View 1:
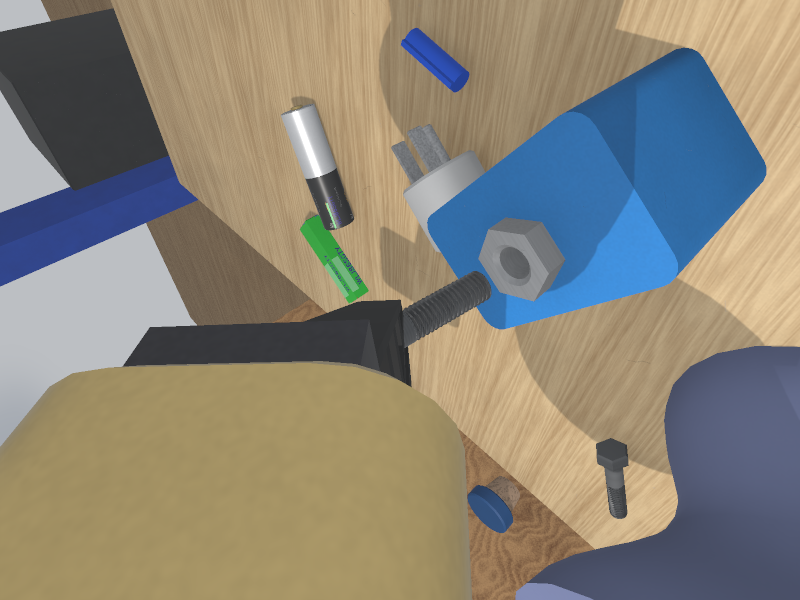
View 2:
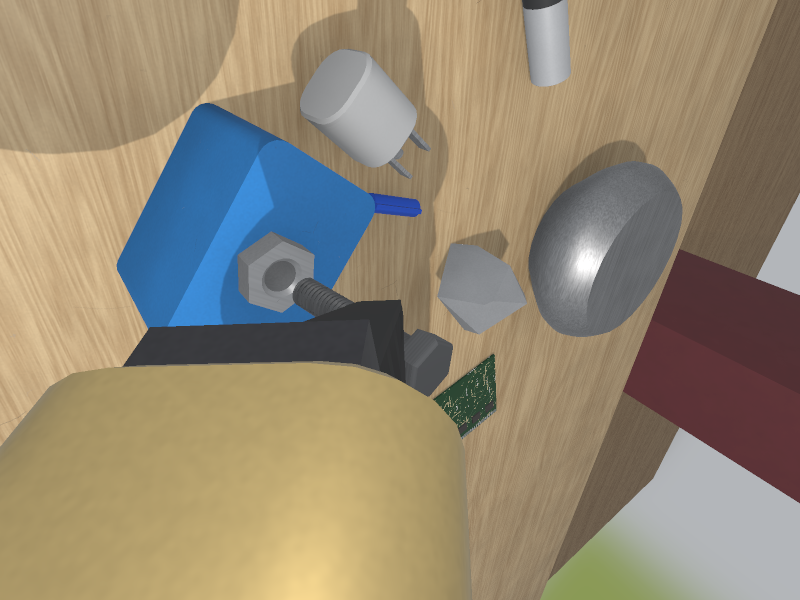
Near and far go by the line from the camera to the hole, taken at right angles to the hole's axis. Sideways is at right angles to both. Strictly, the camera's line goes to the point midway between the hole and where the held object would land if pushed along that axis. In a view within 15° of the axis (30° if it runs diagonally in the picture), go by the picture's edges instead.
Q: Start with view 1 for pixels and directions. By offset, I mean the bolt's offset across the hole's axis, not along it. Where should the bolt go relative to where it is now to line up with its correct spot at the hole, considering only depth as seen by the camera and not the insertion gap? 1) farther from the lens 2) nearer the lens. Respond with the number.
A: 2
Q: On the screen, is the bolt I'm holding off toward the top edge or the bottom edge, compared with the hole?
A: top
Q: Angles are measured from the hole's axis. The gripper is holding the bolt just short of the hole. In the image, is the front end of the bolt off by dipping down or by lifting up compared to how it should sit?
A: down
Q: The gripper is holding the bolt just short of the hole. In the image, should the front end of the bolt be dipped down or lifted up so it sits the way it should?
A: up
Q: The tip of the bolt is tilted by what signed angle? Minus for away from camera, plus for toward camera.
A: +5°
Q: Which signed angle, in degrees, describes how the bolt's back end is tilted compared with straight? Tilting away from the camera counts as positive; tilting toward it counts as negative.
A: +5°
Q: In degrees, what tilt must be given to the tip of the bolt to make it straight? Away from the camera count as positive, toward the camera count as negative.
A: +5°
